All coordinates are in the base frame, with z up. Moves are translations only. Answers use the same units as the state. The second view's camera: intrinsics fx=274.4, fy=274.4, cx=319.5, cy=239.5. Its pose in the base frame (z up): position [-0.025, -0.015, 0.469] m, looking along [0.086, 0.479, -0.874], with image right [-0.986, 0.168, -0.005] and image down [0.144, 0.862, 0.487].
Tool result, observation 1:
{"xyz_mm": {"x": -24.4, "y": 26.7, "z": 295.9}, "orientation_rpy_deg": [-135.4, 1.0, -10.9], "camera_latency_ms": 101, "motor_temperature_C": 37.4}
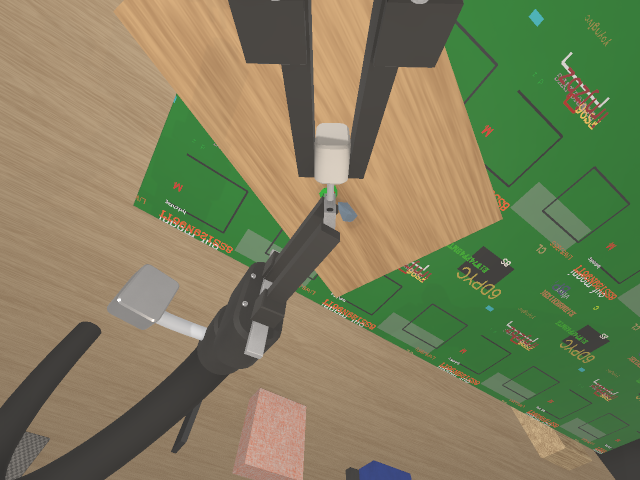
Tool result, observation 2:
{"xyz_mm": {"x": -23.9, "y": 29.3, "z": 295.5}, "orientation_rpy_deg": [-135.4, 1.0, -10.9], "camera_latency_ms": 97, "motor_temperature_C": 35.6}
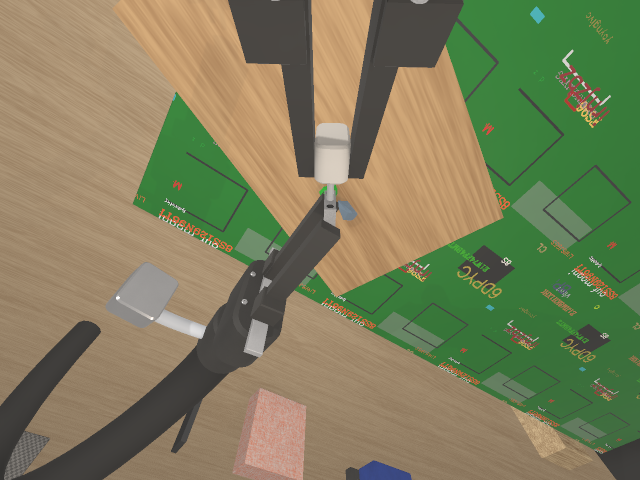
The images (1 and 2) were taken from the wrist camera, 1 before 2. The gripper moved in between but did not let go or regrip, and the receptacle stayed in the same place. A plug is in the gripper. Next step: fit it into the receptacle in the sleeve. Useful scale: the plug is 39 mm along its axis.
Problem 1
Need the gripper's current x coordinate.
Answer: -23.9 mm
